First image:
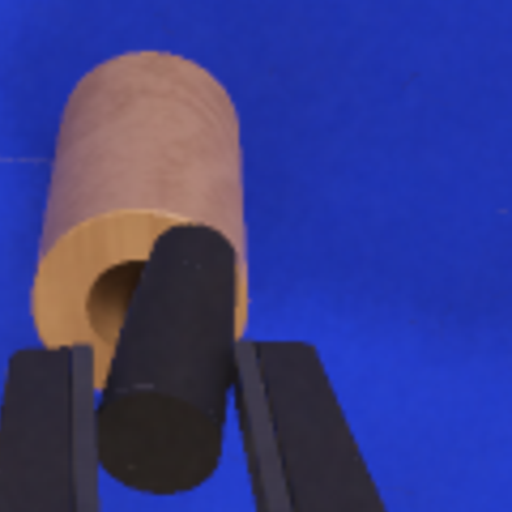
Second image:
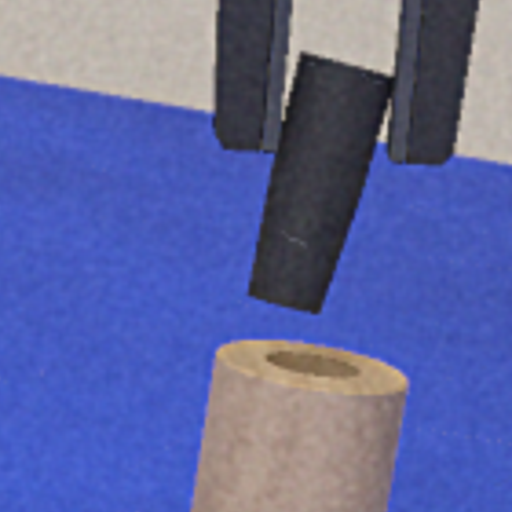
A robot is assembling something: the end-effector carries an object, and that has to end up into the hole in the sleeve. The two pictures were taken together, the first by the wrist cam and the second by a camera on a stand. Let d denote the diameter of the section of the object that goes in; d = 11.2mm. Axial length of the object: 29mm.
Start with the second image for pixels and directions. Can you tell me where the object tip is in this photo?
[283, 304]
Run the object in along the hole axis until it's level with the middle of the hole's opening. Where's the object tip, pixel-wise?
[271, 379]
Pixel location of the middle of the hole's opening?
[312, 364]
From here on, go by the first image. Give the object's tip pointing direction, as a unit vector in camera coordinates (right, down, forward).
[0.14, -0.57, 0.81]
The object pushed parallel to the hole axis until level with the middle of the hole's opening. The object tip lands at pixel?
[194, 219]
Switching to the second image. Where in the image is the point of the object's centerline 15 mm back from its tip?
[316, 182]
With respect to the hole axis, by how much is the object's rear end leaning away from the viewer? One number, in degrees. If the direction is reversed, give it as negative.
8
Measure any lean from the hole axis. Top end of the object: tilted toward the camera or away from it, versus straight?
Away
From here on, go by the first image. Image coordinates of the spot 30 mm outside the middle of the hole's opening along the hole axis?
[131, 459]
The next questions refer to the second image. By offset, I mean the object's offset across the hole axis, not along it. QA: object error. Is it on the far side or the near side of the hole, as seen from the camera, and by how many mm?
Near side, 11 mm
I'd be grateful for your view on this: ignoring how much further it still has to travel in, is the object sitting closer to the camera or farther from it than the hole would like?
closer
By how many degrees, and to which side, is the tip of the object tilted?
6° to the left
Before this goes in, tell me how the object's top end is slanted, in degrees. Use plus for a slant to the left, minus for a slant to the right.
-6°
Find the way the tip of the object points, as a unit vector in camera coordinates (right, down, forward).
[-0.26, 0.96, 0.06]
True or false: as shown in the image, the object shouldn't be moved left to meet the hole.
True
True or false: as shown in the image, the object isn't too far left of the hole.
False
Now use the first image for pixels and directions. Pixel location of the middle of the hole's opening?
[139, 307]
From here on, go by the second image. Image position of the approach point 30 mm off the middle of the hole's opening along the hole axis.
[352, 125]
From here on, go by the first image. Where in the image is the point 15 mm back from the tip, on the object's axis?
[175, 347]
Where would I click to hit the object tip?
[194, 259]
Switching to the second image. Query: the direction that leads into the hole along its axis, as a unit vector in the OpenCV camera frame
[-0.16, 0.97, 0.20]
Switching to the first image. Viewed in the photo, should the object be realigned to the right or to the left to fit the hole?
Left
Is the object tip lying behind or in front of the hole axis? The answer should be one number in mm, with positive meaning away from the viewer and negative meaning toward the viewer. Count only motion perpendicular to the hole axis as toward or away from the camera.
-11
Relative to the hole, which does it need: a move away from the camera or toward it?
away
